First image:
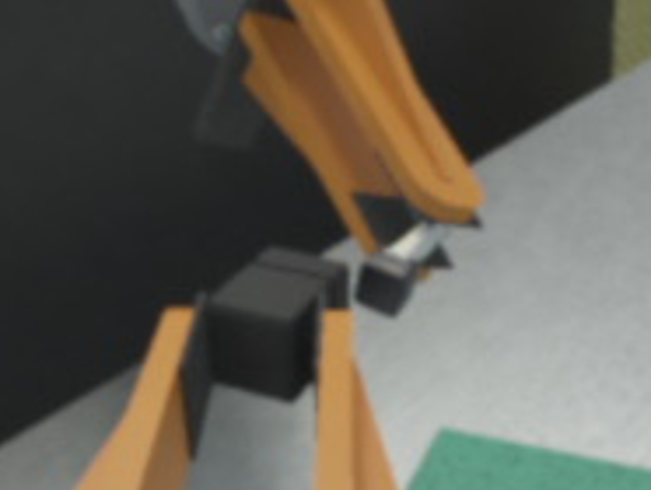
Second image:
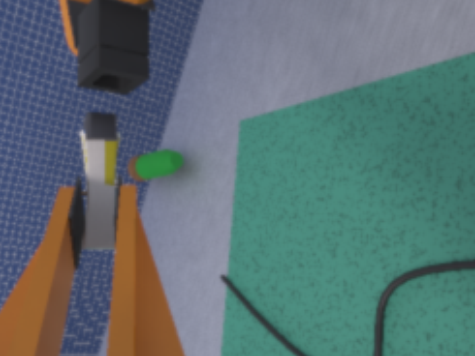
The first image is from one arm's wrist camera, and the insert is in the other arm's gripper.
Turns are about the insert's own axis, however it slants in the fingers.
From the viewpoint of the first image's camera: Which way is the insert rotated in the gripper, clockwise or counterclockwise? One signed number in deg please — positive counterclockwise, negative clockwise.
15
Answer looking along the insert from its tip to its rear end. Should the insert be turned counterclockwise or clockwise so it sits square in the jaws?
Clockwise
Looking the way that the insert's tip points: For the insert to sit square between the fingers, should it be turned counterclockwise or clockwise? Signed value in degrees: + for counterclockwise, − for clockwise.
15
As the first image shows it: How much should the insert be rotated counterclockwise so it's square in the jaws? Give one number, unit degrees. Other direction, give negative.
-15
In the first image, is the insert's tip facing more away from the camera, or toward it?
Toward
